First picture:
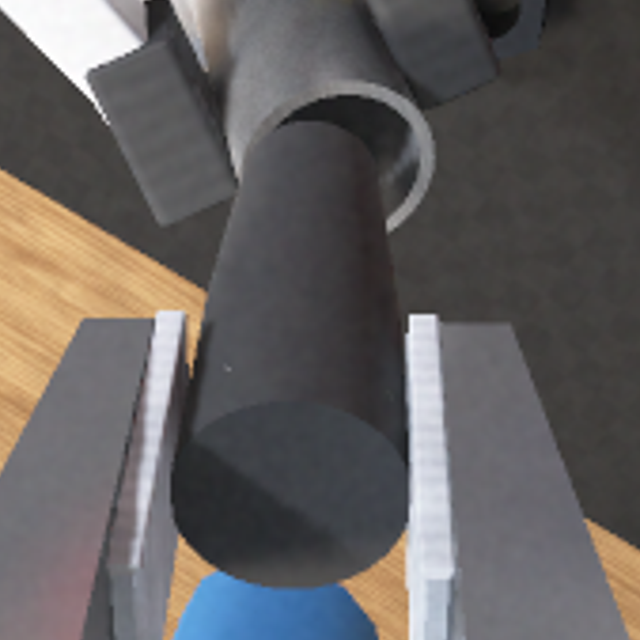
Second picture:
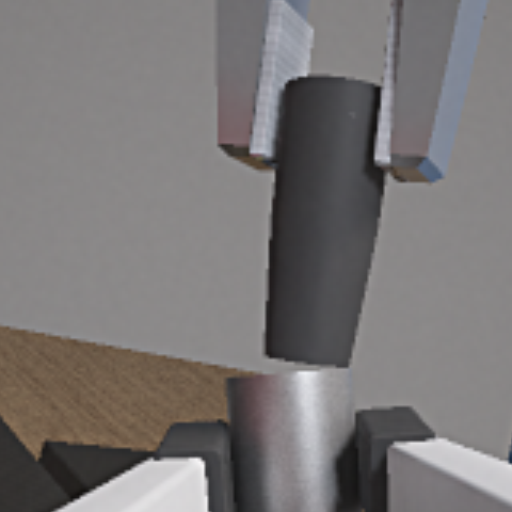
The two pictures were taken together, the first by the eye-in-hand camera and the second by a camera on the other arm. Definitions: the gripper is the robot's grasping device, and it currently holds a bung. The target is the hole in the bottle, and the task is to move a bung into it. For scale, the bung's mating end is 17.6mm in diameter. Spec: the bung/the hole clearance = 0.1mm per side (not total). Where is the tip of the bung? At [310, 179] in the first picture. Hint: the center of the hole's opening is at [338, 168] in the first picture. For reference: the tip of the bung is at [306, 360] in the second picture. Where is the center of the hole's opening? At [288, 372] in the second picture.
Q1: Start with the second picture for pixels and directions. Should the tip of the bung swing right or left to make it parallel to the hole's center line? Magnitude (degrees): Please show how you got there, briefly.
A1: Tip at [306, 360]
30 mm back along its center line: [330, 179]
If it were straight, that would be at [292, 181]
The difference has a component of 37.3 px right
At about 6.05 px/mm, that's 37.3 / 6.05 = 6.2 mm
Its rear end leans asin(6.2 / 30) = 12° that way, so its tip points left
=> Right, 12°

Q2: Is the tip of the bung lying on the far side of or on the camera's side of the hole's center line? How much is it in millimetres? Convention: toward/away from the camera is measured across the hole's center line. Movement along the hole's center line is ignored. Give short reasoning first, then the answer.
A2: The second picture: tip at [306, 360], hole at [288, 372]
The first picture: tip at [310, 179], hole at [338, 168]
Let g be the gap along the axis, d the offset away from the second picture's camera, and s the offset to the right in the second picture
s ≈ 3.1 mm
In the second picture it looks 1.7 mm out along the axis: 1.0 g = 1.7
In the first picture it looks 0.0 mm out along the axis: 0.57 g + 0.82 d + 0.03 s = 0.0
Solving: g = 1.7 mm, d = -1.3 mm
=> Camera's side, 1.3 mm

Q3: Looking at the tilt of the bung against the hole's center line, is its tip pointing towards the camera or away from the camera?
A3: Away

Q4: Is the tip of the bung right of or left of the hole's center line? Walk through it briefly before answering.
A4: Tip at [306, 360], hole at [288, 372]
Gap along the axis ≈ 1.7 mm
Pushed straight in, it lands at [307, 371]
Its miss has a component of 18.8 px right
Scale that way ≈ 6.1 px/mm
Offset = 18.8 / 6.1 = 3.1 mm
=> Right
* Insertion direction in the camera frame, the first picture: [-0.22, -0.40, 0.89]
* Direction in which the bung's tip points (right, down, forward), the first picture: [0.00, -0.40, 0.92]
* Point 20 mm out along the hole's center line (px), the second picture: [279, 252]
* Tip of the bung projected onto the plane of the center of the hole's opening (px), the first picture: [307, 171]

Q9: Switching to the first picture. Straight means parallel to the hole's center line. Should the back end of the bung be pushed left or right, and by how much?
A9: Right, 12°

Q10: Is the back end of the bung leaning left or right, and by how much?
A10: Left, 12°
